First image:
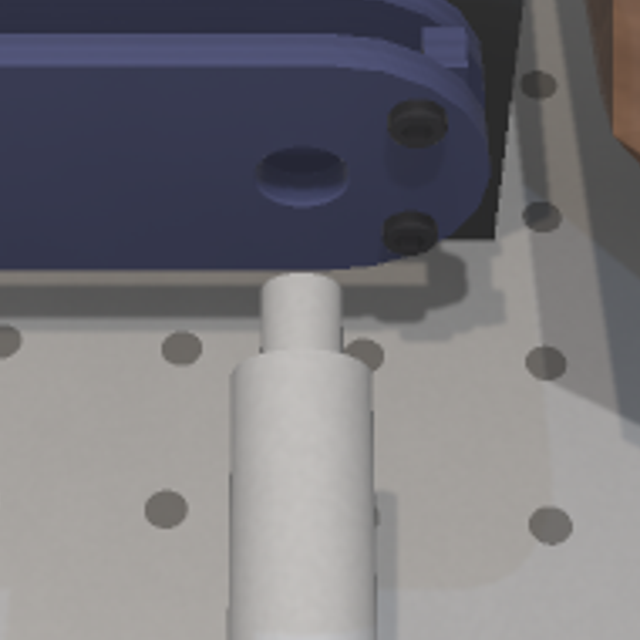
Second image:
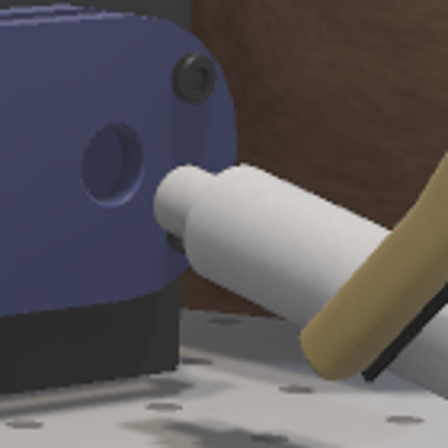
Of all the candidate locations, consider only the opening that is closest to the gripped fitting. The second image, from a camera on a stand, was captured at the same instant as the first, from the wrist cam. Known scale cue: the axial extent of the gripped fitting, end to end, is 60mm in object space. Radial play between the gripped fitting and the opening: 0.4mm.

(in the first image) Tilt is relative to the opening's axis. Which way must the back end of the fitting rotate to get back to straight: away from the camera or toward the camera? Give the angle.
Toward the camera, 10°
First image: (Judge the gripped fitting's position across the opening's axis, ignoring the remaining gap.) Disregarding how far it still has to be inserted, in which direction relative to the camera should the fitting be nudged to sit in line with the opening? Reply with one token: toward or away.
toward
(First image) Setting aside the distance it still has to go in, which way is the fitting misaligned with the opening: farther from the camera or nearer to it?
Farther
